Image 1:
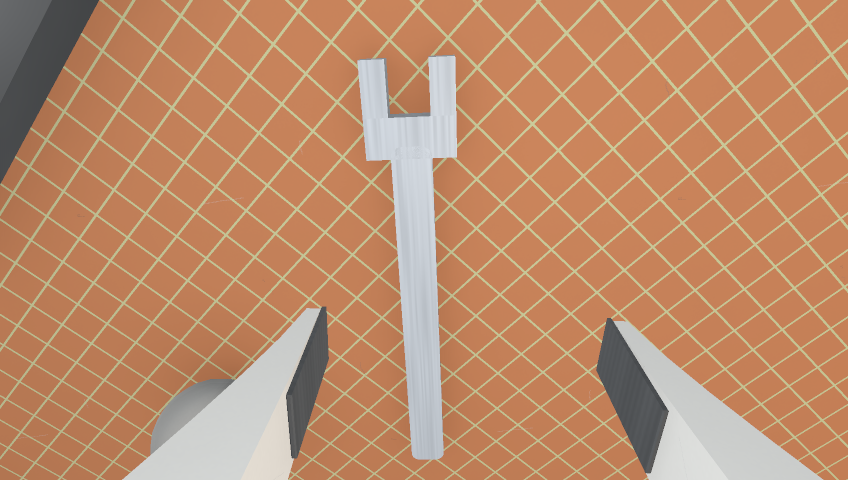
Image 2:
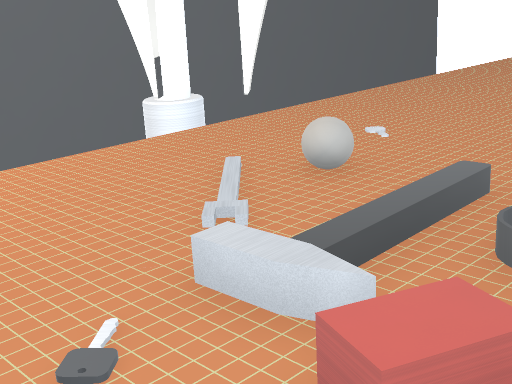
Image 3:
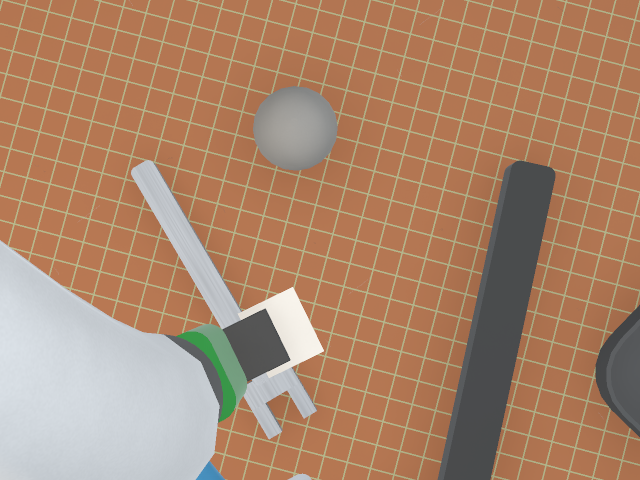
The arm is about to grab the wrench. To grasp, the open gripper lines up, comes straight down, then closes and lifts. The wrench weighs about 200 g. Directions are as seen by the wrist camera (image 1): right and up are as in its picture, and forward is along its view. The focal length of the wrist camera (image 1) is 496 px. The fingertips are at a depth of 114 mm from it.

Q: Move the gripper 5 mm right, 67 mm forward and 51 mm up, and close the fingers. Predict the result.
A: A finger hits the wrench on the way in.

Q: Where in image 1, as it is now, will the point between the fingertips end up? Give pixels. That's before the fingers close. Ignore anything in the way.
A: (463, 161)

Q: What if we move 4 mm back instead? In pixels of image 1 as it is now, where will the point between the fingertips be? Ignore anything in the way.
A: (465, 342)

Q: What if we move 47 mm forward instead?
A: (452, 310)

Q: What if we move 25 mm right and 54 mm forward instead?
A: (524, 307)

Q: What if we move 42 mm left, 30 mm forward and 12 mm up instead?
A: (311, 276)

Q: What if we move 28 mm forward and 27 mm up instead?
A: (457, 226)

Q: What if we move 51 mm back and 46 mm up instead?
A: (496, 59)

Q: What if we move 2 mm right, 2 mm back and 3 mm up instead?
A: (473, 326)
